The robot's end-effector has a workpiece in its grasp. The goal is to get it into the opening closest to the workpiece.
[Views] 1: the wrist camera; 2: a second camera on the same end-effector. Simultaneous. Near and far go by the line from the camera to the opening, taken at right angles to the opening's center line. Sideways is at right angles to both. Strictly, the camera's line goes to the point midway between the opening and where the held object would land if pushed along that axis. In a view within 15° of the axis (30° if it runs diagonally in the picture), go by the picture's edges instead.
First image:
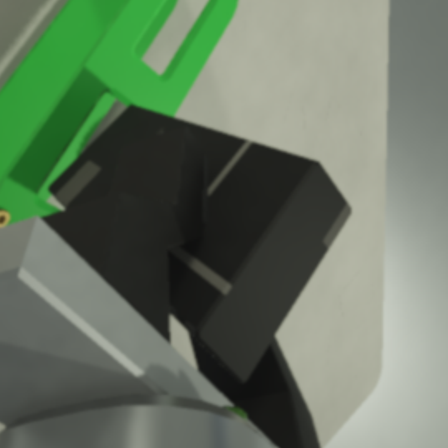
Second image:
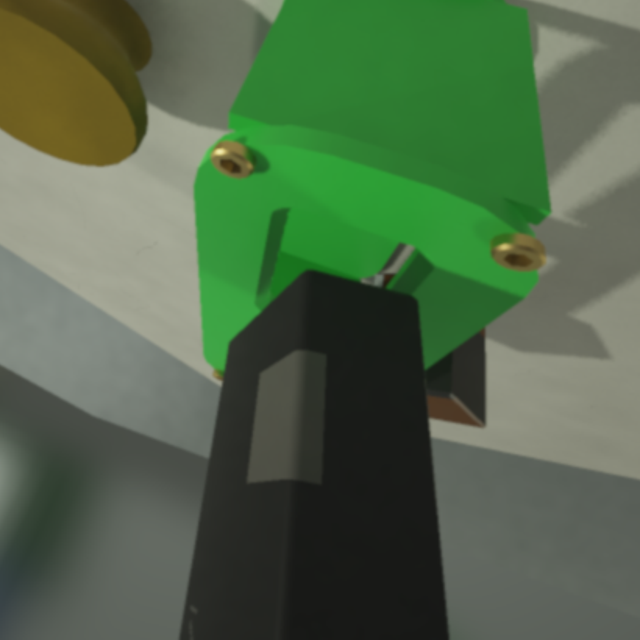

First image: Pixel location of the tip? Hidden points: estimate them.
(105, 159)
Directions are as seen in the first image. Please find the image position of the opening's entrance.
(93, 154)
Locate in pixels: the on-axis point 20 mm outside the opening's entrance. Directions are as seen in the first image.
(127, 174)
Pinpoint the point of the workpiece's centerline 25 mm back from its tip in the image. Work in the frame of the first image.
(139, 179)
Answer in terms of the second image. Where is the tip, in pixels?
(308, 321)
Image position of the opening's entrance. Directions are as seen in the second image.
(326, 289)
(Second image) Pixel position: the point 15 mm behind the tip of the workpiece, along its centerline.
(300, 455)
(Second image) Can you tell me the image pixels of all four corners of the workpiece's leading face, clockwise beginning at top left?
(231, 339), (307, 267), (415, 296), (309, 357)
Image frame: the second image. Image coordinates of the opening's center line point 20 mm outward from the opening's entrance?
(289, 453)
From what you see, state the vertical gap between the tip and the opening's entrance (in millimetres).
5.0
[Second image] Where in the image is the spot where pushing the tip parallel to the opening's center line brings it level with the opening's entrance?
(316, 287)
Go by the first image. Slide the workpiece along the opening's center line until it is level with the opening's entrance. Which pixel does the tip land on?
(97, 154)
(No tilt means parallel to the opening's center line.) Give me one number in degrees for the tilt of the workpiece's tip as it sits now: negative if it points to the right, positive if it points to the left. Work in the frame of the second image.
+10.5°
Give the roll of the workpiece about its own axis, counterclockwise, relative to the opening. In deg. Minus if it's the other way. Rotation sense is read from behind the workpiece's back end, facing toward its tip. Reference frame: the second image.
-13.2
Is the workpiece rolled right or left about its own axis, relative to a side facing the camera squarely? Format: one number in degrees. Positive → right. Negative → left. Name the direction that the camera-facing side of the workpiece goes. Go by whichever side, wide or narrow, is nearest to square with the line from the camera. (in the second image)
20.5
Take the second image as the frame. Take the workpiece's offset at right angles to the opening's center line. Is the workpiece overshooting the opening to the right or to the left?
left
